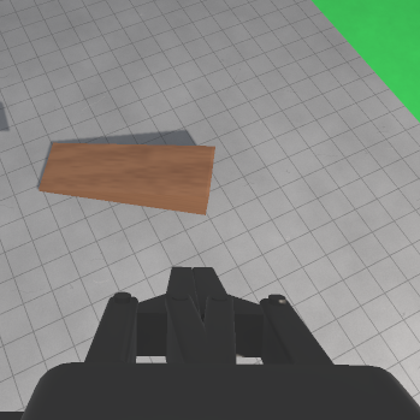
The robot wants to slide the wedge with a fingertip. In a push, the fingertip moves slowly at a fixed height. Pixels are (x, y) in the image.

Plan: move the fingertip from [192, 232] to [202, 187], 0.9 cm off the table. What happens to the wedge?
It slides, and turns counterclockwise by about 15° (seen from above).
